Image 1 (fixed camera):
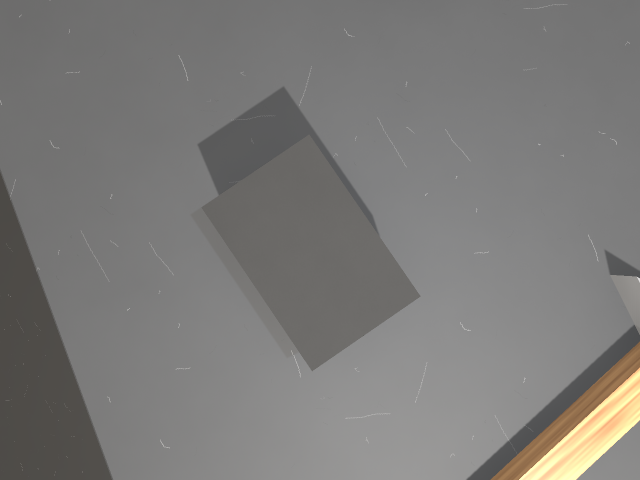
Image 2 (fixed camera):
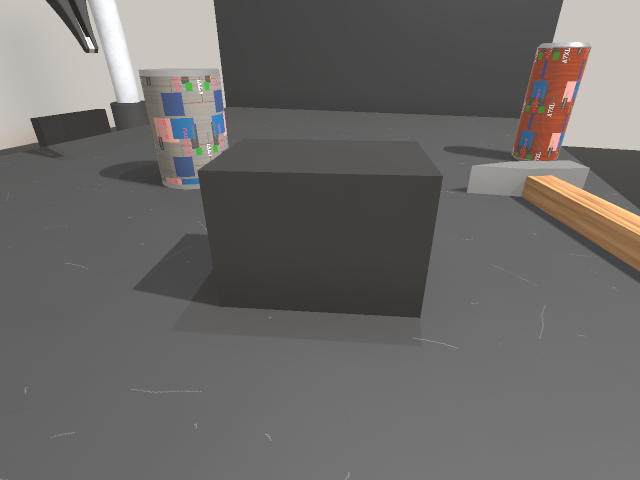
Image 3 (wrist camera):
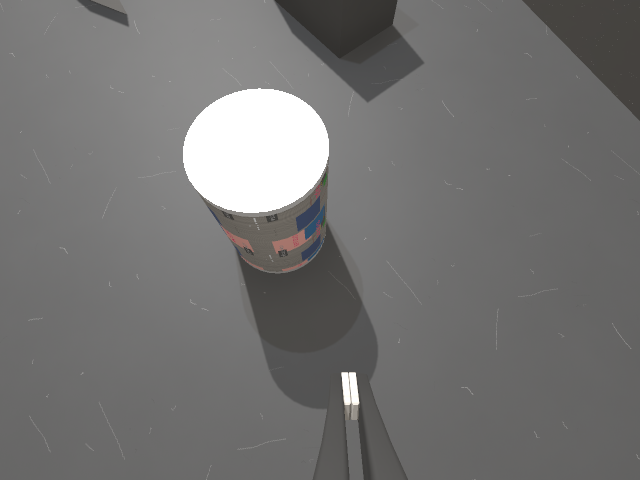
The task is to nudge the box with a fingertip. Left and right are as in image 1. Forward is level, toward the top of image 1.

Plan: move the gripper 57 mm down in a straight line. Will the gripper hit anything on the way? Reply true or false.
false
